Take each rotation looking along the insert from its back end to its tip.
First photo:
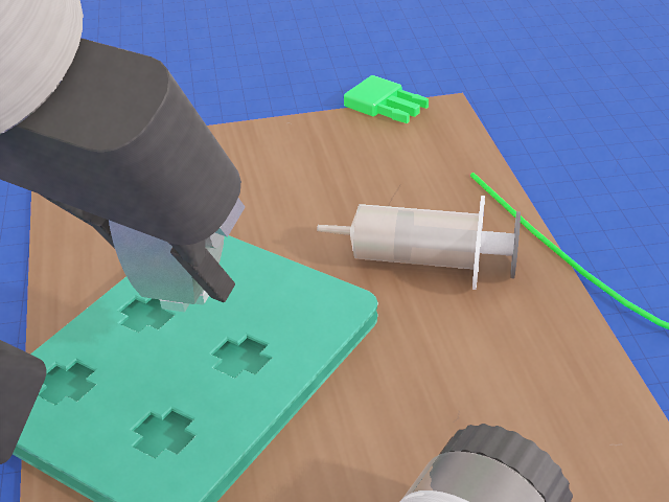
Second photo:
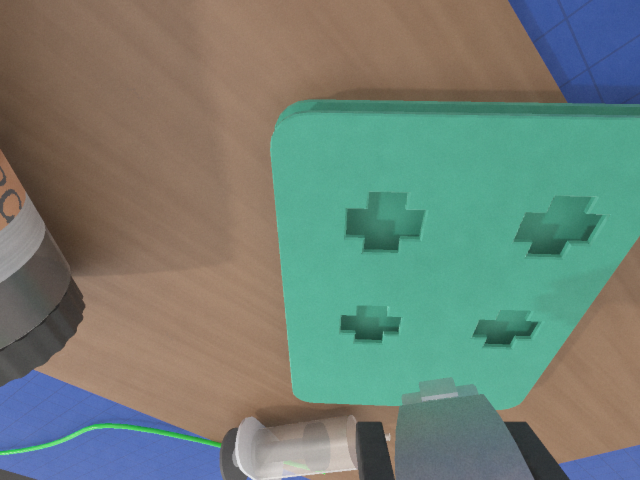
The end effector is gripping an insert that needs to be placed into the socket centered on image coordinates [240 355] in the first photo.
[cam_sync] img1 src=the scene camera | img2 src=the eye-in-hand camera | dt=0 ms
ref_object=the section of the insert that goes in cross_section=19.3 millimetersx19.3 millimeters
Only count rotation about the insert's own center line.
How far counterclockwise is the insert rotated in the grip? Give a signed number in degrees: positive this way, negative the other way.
17
